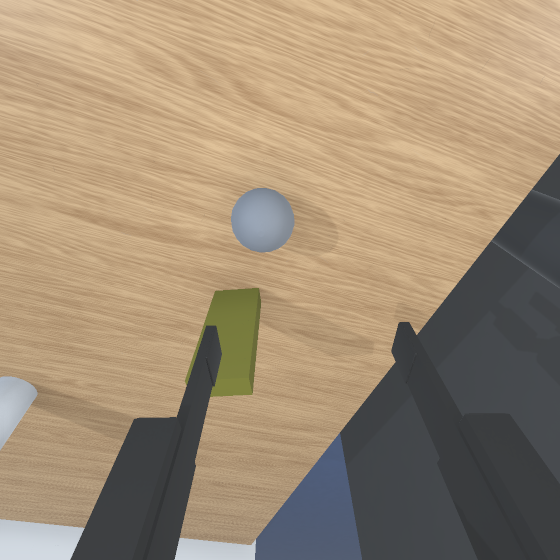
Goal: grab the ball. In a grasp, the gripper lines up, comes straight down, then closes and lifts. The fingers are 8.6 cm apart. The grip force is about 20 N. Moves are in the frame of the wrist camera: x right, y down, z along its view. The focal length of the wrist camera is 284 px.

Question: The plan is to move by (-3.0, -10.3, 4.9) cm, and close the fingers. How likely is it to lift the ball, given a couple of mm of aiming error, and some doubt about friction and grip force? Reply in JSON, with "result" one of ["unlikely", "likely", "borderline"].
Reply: {"result": "unlikely"}

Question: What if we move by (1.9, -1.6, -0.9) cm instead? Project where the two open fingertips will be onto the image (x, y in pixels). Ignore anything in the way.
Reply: (256, 309) and (443, 305)

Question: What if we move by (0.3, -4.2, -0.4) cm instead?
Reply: (223, 254) and (404, 250)
